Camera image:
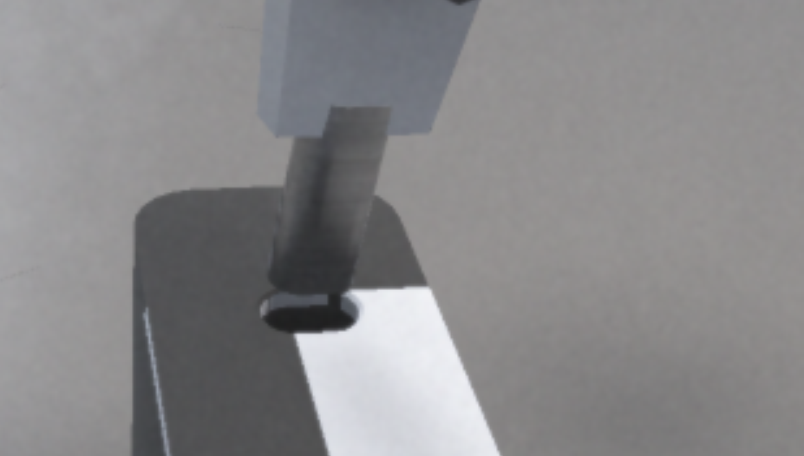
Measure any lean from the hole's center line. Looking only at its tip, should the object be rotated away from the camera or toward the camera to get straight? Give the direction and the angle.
Away from the camera, 7°

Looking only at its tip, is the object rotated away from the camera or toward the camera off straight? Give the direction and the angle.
Toward the camera, 7°

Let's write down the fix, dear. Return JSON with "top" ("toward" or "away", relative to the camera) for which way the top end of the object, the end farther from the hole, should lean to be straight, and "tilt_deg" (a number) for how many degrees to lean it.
{"top": "toward", "tilt_deg": 7}

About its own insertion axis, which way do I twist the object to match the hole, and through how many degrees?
Clockwise, through 12 degrees.

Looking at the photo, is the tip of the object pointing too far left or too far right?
It's pointing too far left.

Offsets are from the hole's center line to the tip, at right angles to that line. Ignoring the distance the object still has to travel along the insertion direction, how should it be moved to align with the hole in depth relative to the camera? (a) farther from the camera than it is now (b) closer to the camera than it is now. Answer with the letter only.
a

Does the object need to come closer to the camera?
No.
